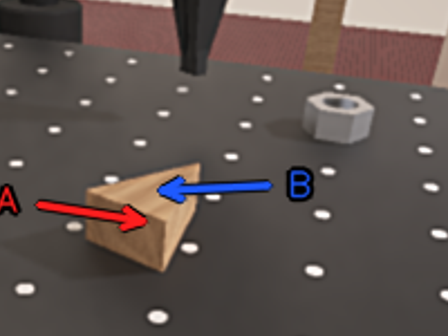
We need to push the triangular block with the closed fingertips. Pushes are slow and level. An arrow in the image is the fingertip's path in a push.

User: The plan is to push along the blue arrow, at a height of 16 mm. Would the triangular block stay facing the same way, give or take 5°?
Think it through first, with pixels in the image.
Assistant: The push goes from [267, 185] to [163, 190].
In the image, it goes mostly left.
The center of mass is at [150, 214]. Projected to the push's height, it's at [150, 209].
The push's line passes above the center of mass.
Pushing left, above the center of mass, turns it counterclockwise.
Answer: No
